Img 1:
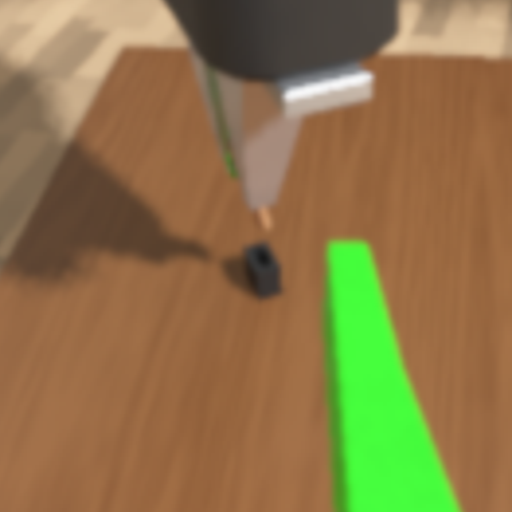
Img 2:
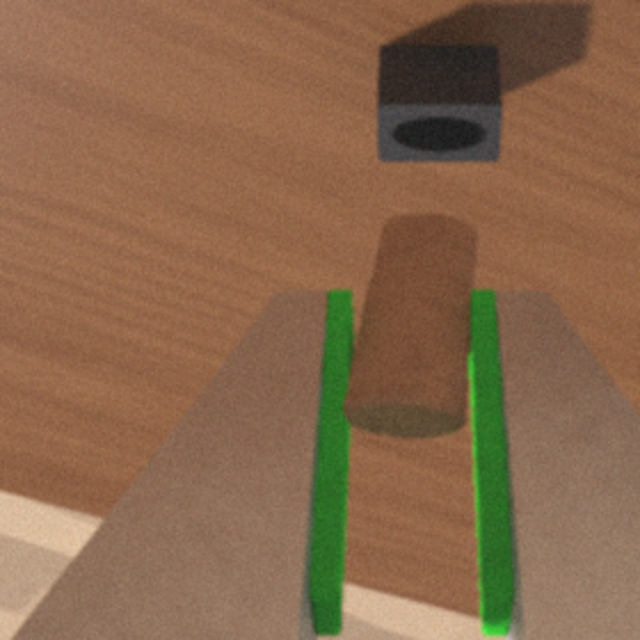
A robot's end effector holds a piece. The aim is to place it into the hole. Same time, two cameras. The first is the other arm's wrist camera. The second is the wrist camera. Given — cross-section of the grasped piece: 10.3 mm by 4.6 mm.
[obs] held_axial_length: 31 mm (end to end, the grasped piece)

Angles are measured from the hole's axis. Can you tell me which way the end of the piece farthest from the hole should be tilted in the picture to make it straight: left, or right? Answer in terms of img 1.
Right
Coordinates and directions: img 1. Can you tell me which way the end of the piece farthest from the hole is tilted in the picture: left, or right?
Left
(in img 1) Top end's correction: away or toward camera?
away
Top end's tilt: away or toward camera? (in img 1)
toward
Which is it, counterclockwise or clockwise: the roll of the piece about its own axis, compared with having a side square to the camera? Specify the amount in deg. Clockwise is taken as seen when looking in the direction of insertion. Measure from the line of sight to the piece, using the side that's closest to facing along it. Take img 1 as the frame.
Can't tell exactly from this view: somewhere between 29° clockwise and 15° counterclockwise. A closer look or another angle would help.
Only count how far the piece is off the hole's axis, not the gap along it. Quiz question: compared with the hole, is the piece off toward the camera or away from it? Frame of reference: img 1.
Toward it
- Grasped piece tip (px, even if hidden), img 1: (262, 220)
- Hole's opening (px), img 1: (261, 256)
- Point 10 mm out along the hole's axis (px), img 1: (259, 231)
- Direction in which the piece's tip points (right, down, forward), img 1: [0.26, 0.70, 0.66]
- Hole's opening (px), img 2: (439, 134)
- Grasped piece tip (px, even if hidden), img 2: (428, 230)
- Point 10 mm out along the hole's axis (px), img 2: (440, 194)
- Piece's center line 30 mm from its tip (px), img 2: (404, 413)
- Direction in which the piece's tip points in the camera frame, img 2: [0.08, -0.55, 0.83]
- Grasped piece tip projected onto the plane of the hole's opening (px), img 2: (427, 138)
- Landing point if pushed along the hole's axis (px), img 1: (264, 258)
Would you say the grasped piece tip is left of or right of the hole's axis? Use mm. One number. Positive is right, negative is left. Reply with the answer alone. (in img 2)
-1
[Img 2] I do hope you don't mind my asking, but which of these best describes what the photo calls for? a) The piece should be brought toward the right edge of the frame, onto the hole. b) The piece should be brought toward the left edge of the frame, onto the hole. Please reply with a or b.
a
